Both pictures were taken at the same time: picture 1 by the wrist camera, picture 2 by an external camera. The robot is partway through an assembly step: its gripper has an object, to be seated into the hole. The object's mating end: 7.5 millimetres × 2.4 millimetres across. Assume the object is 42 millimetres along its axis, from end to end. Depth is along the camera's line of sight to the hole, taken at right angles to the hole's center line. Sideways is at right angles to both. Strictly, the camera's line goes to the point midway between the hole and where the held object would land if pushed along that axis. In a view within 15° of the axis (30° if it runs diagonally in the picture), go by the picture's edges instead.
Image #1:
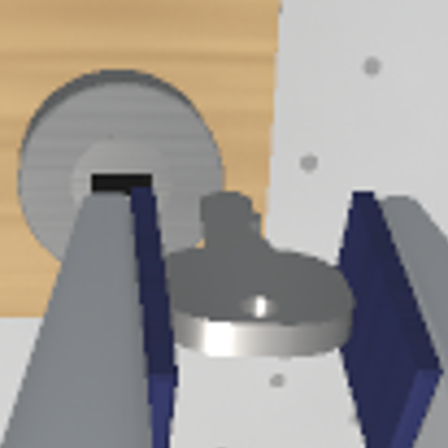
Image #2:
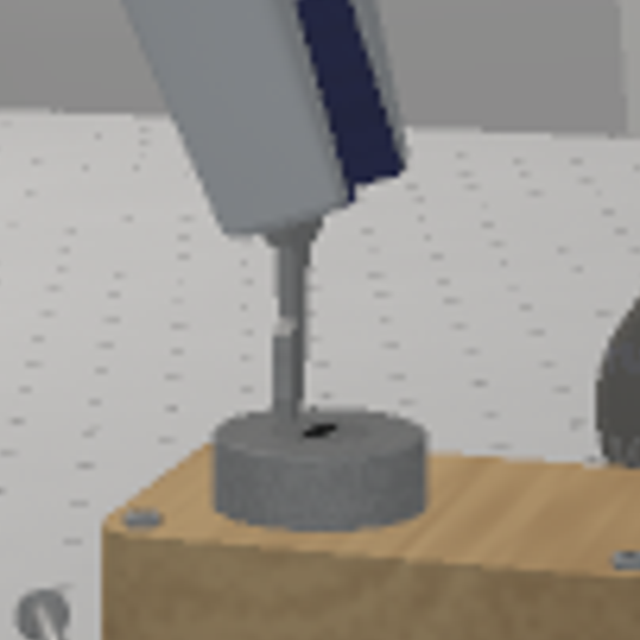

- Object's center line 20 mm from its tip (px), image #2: [291, 261]
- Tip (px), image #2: [286, 419]
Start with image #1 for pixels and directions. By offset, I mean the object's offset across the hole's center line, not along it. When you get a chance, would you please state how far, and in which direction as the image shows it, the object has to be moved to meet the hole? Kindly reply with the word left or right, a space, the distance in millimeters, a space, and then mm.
left 12.5 mm
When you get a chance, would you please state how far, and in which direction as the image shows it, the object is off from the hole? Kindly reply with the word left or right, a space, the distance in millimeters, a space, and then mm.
right 12.5 mm
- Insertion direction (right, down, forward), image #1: [0.00, -0.39, 0.92]
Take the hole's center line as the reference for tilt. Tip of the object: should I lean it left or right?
Left.
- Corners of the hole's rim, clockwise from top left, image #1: [90, 173], [152, 173], [151, 196], [90, 196]
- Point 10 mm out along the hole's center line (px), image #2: [321, 355]
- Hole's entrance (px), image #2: [320, 430]
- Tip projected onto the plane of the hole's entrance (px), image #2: [286, 454]
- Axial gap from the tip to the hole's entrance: 4.5 mm
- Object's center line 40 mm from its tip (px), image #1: [259, 331]
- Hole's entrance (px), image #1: [121, 184]
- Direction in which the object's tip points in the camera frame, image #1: [0.09, -0.39, 0.92]
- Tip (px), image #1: [227, 199]
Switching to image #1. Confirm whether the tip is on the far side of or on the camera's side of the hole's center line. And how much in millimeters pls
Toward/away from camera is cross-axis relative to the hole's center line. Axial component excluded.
Far side, 5.6 mm
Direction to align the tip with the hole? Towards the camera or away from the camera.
Towards
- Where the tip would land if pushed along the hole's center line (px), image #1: [222, 189]
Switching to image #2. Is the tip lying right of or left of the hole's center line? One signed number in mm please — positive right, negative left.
-4.3
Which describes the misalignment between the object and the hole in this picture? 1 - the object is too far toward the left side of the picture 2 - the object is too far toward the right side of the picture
1
